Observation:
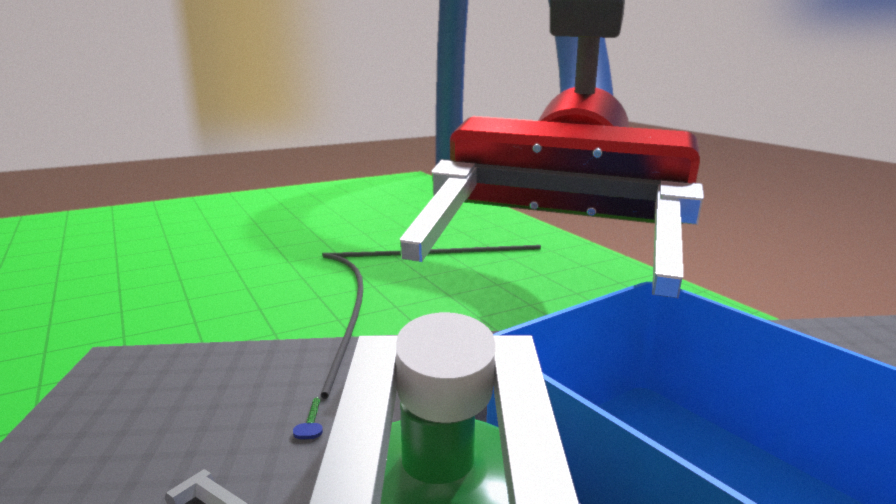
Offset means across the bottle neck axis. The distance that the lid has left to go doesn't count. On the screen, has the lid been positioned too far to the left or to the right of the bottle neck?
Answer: It has been positioned too far to the right.
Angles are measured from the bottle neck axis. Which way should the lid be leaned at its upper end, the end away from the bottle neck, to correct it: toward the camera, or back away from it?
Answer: Back away from it
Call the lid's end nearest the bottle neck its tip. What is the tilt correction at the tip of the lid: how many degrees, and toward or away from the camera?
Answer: 12° toward the camera
